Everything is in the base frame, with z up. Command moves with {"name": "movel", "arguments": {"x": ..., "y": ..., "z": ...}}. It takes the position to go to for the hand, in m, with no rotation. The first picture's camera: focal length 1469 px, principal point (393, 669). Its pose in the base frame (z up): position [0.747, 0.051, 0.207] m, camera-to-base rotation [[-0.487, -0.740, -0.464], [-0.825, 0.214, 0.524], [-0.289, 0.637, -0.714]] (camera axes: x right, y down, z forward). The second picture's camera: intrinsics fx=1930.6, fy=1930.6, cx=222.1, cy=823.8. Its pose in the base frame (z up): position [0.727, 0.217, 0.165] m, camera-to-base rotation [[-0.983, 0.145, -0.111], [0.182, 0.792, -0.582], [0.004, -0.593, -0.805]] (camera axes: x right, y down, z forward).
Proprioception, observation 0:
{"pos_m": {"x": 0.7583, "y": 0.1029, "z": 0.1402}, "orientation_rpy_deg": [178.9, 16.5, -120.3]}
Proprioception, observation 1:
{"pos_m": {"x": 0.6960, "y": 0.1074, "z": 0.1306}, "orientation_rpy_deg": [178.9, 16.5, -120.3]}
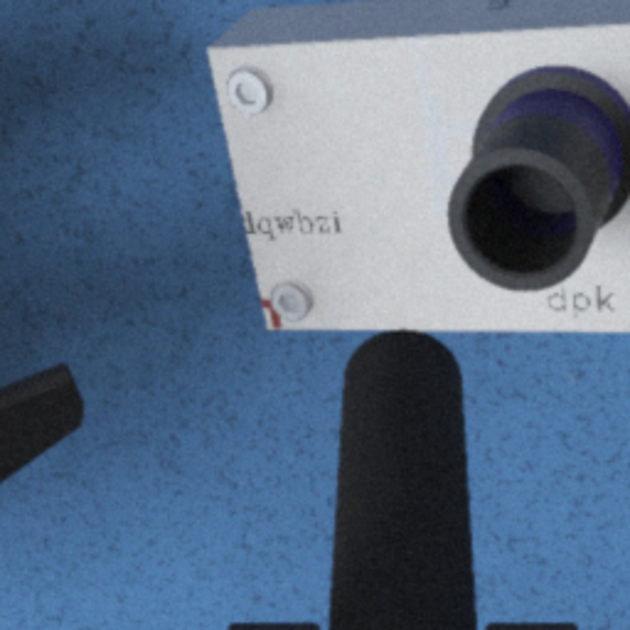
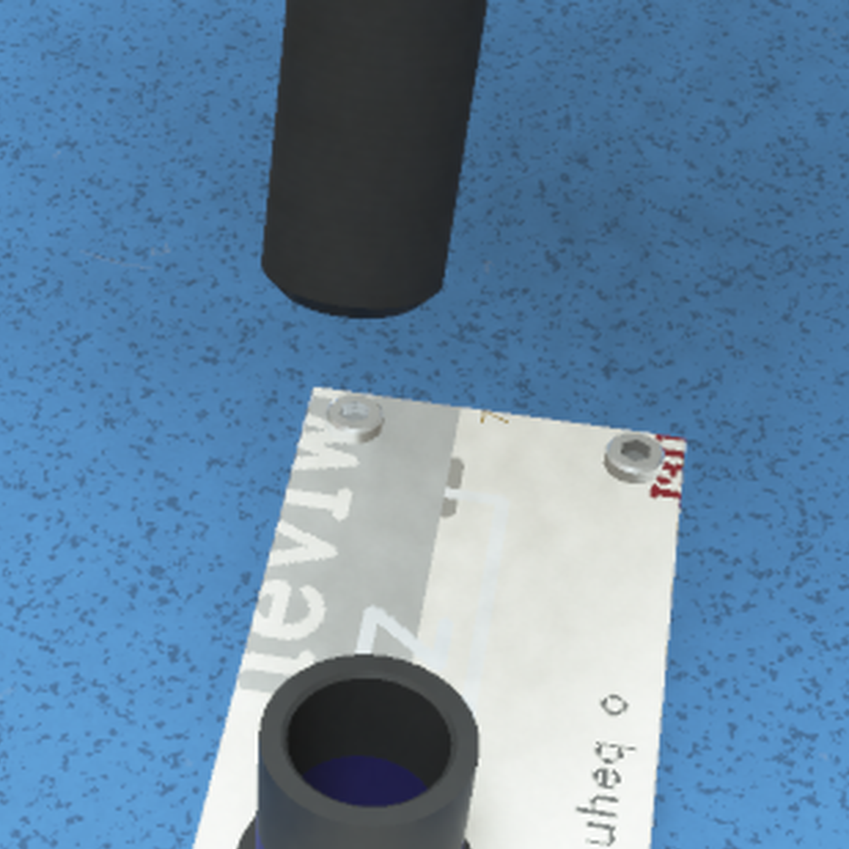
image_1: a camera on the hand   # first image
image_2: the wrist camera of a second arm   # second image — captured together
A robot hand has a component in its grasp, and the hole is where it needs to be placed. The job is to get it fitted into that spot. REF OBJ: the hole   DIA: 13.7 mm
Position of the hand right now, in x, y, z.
{"x": 0.6960, "y": 0.1074, "z": 0.1306}
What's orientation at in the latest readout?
[178.9, 16.5, -120.3]
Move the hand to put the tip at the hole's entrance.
{"name": "movel", "arguments": {"x": 0.6919, "y": 0.1082, "z": 0.0853}}
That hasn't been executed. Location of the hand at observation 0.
{"x": 0.7583, "y": 0.1029, "z": 0.1402}
